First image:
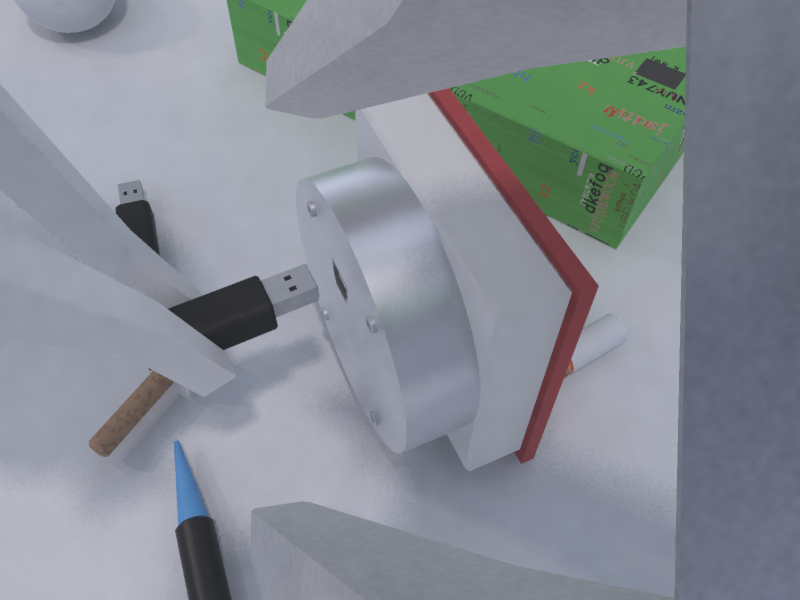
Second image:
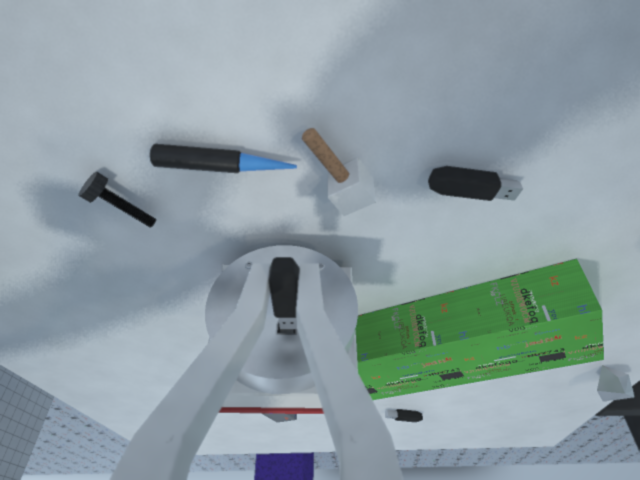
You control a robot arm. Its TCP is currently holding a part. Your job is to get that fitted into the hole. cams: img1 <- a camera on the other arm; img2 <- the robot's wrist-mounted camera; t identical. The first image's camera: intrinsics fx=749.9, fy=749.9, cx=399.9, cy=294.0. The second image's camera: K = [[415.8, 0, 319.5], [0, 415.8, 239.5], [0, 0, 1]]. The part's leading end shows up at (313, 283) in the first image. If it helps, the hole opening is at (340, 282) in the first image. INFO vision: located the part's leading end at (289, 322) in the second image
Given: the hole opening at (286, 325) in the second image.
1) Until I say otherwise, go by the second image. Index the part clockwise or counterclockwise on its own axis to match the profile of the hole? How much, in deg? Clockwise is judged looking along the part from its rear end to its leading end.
0.0 degrees
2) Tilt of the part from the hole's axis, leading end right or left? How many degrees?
Right, 1.7 degrees
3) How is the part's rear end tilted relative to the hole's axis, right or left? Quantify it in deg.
Left, 1.7 degrees
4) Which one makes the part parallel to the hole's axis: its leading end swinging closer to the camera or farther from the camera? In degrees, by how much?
Farther, 1.5 degrees
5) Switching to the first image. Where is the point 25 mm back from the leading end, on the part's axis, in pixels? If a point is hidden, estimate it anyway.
(217, 321)
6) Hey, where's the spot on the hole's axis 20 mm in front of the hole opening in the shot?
(264, 309)
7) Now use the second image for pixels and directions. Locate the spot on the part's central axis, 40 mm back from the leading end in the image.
(283, 270)
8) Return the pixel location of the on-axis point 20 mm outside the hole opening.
(285, 304)
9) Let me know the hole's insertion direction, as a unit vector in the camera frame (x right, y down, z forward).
[-0.03, 0.64, 0.77]
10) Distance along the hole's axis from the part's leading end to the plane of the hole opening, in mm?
7 mm
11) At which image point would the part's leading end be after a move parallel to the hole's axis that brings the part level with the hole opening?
(289, 328)
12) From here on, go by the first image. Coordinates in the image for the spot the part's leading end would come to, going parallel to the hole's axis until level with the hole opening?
(337, 275)
